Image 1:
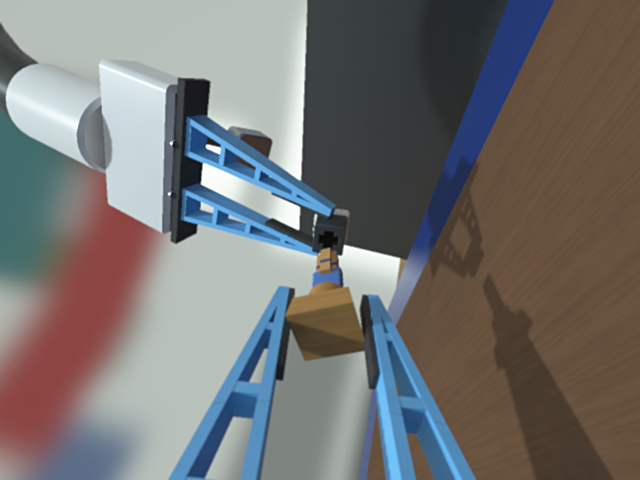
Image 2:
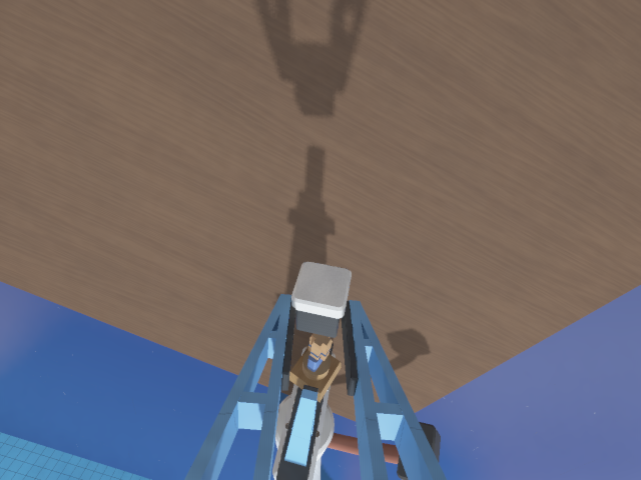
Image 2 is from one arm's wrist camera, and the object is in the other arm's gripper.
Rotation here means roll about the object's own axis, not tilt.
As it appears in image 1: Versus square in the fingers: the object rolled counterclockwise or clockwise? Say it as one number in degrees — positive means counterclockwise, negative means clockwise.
21
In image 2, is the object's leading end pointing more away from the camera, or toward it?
Toward
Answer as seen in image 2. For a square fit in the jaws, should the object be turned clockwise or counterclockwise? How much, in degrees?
Counterclockwise, 21°
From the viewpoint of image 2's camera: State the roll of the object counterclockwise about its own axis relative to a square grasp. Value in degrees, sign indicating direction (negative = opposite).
-21
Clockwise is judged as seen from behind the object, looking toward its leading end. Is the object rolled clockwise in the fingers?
No
